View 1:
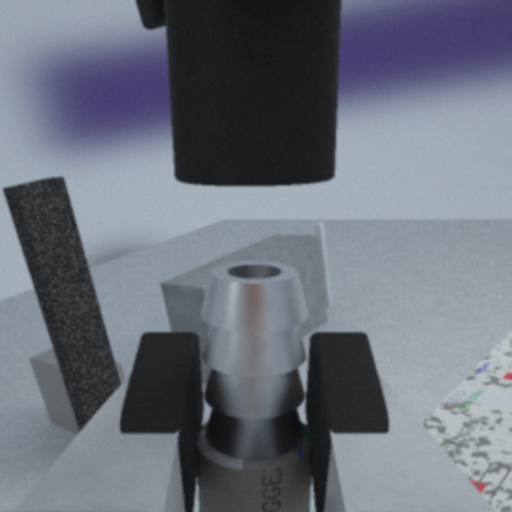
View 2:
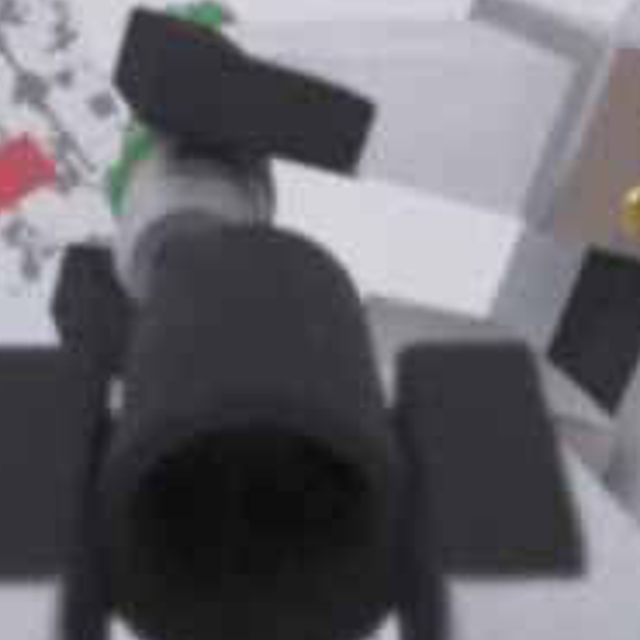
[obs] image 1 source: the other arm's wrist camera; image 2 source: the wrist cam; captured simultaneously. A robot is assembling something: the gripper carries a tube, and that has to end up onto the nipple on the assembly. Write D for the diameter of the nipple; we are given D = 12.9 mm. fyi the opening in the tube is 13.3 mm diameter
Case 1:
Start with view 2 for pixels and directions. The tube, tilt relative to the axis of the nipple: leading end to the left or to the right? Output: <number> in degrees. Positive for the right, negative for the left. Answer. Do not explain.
+2
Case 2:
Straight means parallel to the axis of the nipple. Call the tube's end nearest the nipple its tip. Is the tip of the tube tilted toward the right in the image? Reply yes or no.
yes
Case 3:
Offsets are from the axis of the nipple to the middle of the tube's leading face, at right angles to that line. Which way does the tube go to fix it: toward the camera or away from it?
Toward the camera, 1 mm.
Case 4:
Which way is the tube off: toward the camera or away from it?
Away from the camera, 1 mm.
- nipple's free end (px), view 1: x=254, y=271
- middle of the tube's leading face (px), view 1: x=254, y=178
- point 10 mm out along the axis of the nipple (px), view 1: x=254, y=182
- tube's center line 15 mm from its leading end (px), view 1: x=253, y=12
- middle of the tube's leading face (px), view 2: x=251, y=332
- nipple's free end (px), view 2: x=192, y=270
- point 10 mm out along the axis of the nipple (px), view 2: x=191, y=311
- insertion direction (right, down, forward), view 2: [-0.03, -0.37, 0.93]
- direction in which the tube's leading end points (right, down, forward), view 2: [0.00, -0.37, 0.93]
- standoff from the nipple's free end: 11 mm
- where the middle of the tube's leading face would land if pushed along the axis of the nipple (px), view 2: x=247, y=285
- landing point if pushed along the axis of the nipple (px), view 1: x=254, y=282
